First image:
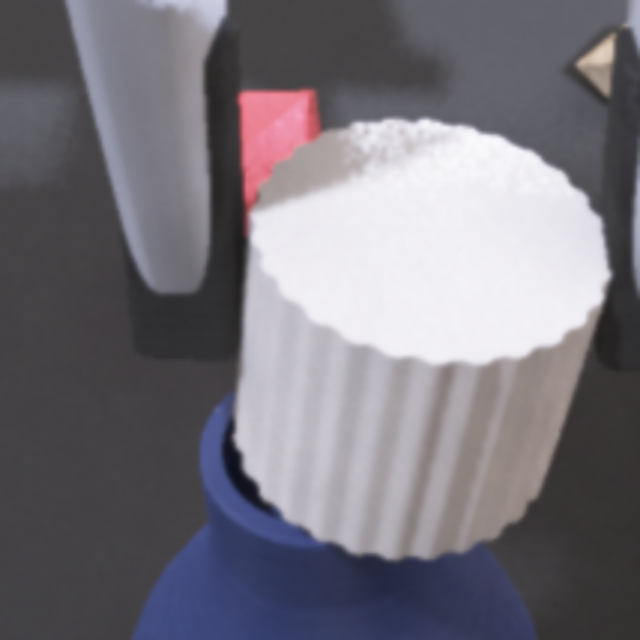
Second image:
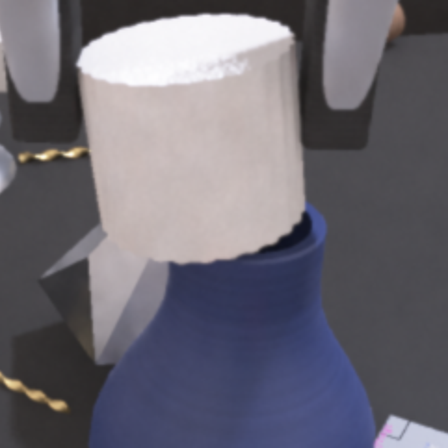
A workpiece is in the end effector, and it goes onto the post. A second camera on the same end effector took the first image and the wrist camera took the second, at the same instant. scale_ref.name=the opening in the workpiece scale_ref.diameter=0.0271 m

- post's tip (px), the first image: x=322, y=445
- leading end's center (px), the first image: x=393, y=430
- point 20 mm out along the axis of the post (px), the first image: x=315, y=307
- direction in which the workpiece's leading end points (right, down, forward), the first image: [-0.13, 0.75, 0.65]
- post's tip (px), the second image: x=247, y=220
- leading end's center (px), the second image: x=203, y=209
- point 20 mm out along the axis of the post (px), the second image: x=254, y=105
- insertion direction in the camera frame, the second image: [-0.01, 0.95, 0.32]
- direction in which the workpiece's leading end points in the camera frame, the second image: [0.11, 0.94, 0.31]
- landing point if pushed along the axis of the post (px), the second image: x=202, y=220
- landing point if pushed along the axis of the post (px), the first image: x=392, y=443

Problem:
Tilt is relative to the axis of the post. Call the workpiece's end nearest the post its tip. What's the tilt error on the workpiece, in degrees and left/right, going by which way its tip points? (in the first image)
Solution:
7° left

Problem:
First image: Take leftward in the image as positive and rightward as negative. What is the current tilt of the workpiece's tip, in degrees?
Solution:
7°

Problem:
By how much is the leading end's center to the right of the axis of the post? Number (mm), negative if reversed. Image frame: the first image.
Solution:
7

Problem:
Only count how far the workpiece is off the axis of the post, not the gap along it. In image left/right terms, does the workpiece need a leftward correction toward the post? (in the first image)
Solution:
Yes

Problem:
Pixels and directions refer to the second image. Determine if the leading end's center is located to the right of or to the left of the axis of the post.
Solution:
left

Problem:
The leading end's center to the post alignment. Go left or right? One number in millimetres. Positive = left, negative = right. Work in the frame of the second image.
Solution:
-7
